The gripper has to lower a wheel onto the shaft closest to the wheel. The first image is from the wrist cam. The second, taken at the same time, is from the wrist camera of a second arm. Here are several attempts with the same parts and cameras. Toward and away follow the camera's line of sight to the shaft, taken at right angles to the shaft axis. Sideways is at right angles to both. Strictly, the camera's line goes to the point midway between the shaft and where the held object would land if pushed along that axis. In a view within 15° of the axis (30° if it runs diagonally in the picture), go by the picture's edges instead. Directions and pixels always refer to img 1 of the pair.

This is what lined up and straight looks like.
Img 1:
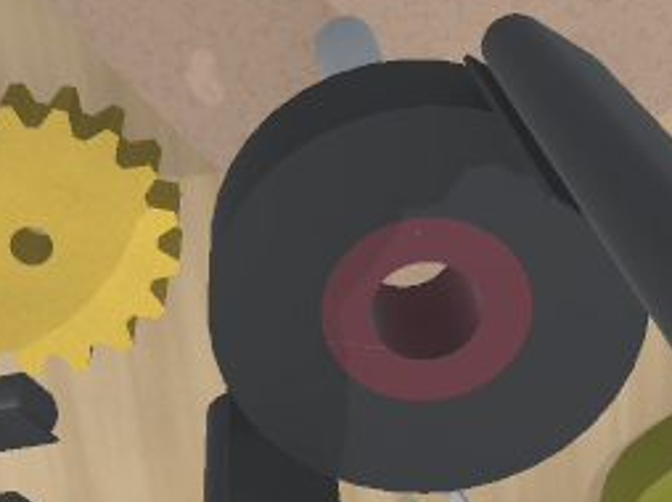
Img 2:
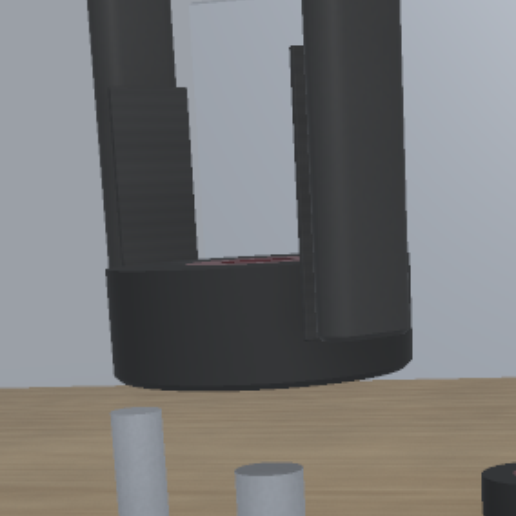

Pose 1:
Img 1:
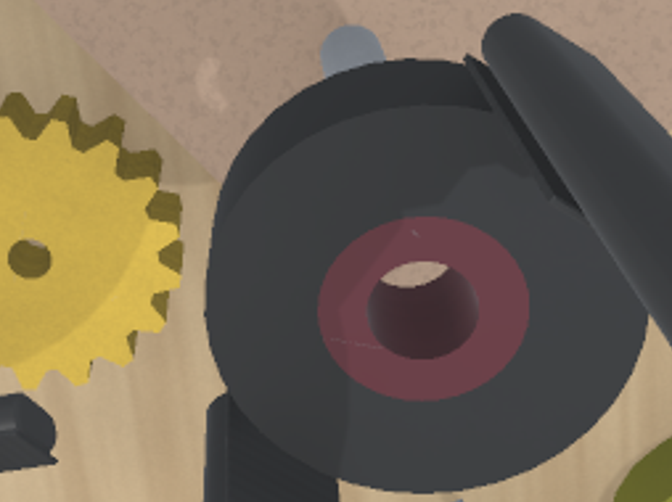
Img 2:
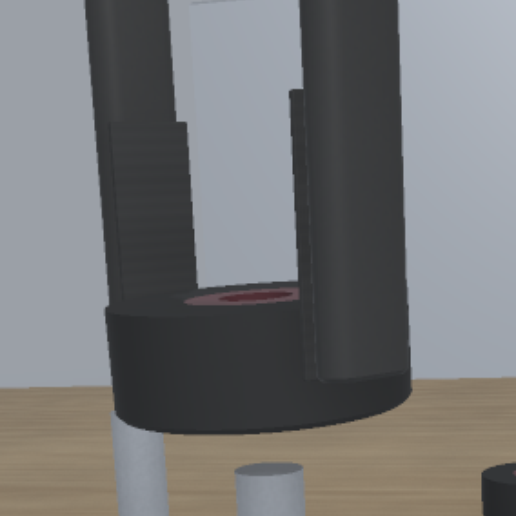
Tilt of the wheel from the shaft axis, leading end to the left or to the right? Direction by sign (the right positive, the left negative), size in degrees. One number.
+2
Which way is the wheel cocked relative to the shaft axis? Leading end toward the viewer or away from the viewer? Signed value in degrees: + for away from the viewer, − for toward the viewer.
+1
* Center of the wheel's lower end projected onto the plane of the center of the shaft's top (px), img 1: (396, 207)

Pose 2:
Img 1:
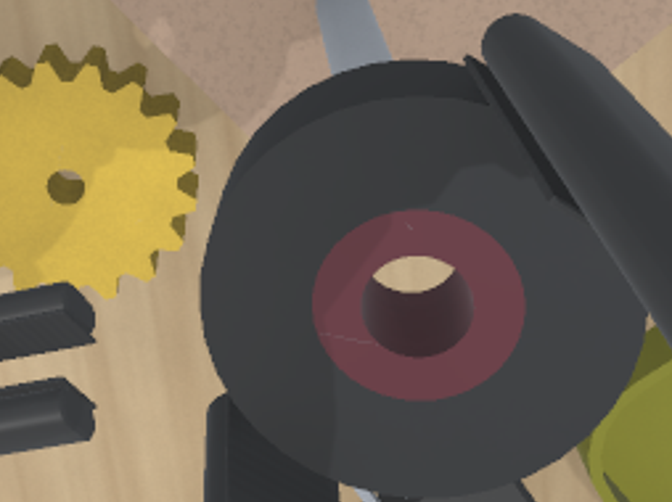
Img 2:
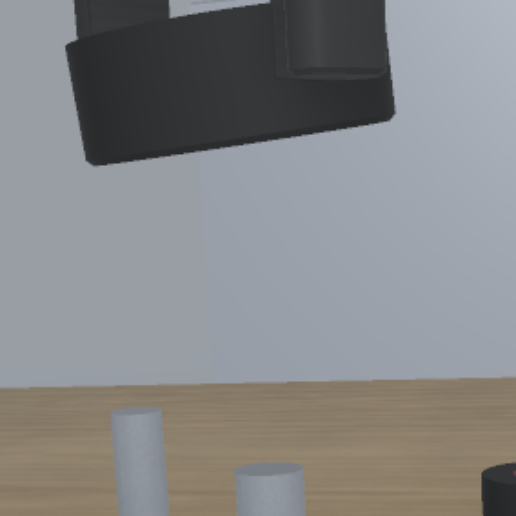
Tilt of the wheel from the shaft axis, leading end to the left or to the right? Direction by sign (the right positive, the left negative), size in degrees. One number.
+4
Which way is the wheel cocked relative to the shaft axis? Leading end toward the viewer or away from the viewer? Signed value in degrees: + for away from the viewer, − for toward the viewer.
+5
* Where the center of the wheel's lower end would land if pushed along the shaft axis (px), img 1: (367, 107)

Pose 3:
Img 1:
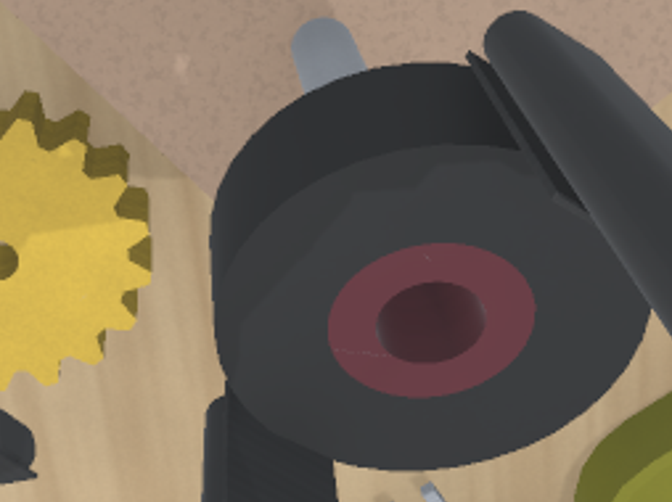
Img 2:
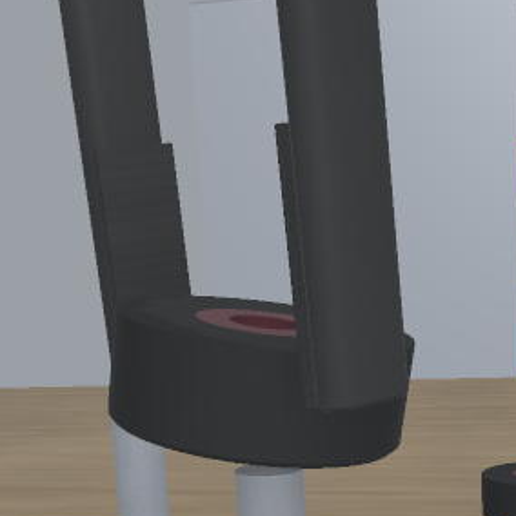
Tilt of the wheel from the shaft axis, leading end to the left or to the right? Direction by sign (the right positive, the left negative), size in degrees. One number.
+4
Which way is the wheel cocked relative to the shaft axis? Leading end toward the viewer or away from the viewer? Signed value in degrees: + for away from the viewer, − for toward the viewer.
-10
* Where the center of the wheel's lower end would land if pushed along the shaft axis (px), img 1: (394, 203)
